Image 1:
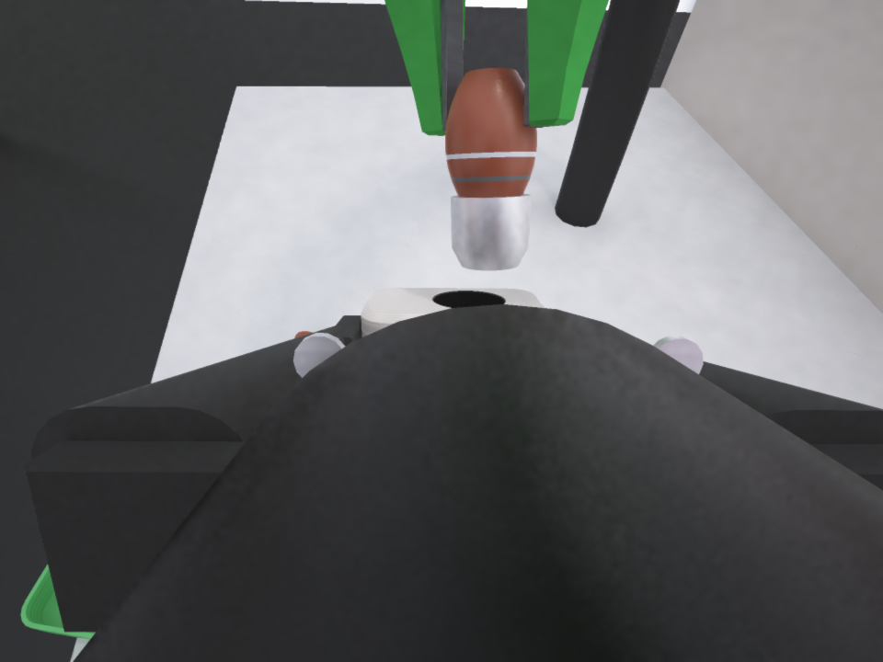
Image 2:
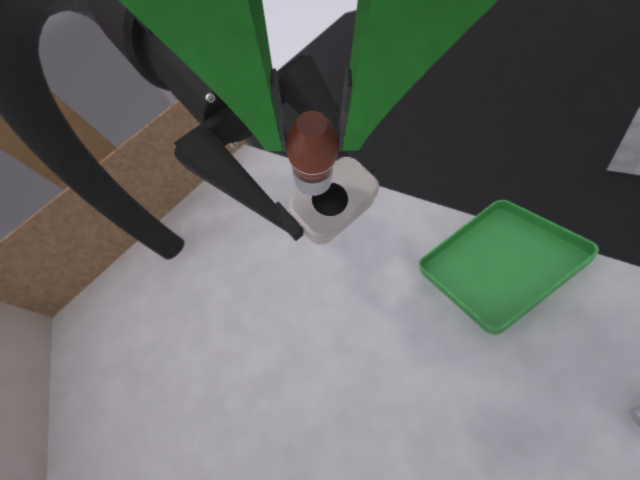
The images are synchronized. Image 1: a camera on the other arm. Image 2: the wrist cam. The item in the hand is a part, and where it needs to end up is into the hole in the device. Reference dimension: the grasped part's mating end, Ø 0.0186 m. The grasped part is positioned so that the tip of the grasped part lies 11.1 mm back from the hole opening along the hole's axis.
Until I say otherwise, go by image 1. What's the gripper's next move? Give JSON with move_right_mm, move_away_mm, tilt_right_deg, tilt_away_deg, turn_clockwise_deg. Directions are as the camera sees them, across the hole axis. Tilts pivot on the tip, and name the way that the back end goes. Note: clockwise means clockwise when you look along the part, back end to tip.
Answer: {"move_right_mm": -5.0, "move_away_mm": 8.2, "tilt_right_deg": 2, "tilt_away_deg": 0, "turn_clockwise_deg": 0}
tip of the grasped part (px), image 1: (489, 264)
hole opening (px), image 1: (468, 299)
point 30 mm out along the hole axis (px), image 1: (472, 182)
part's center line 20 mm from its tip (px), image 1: (490, 179)
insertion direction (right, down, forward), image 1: [-0.01, 0.94, 0.33]
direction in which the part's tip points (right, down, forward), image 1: [0.03, 0.94, 0.33]
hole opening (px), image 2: (330, 198)
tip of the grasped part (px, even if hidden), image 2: (312, 183)
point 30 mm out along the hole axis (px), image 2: (331, 169)
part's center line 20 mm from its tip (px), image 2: (312, 159)
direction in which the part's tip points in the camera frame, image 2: [-0.02, 0.29, 0.96]
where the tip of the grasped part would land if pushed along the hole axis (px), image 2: (313, 192)
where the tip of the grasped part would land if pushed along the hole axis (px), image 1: (487, 308)
